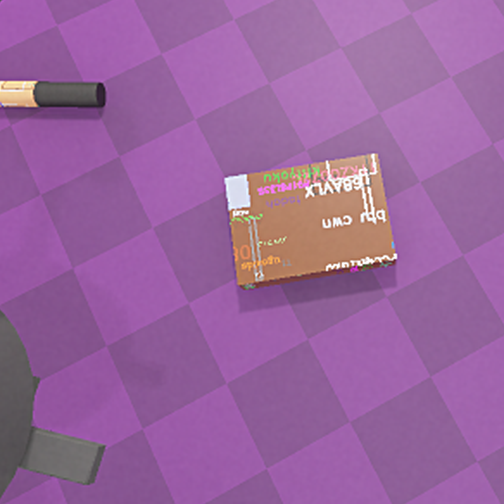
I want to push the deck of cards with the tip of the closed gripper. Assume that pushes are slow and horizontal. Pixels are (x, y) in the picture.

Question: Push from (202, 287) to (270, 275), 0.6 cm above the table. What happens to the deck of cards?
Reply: It slides, and turns counterclockwise by about 15° (seen from above).
